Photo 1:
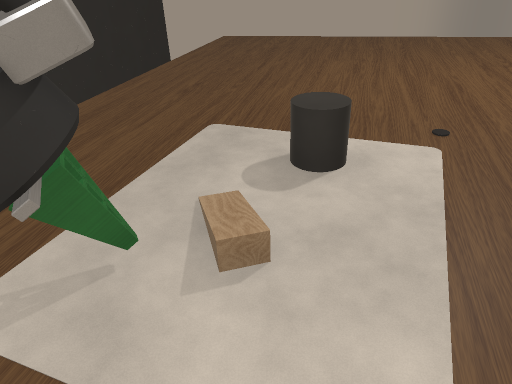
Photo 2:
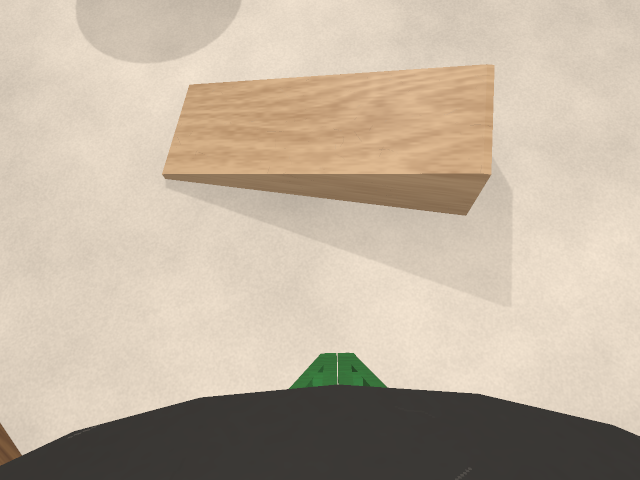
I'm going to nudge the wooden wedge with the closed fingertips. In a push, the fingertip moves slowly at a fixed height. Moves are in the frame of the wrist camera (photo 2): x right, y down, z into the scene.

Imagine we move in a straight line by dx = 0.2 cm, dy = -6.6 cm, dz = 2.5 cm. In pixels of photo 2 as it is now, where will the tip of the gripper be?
(341, 120)

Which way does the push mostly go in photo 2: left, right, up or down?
up

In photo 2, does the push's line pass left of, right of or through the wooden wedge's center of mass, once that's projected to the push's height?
Left of it

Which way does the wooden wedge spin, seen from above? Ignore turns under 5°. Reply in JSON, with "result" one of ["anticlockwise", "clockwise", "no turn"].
{"result": "clockwise"}
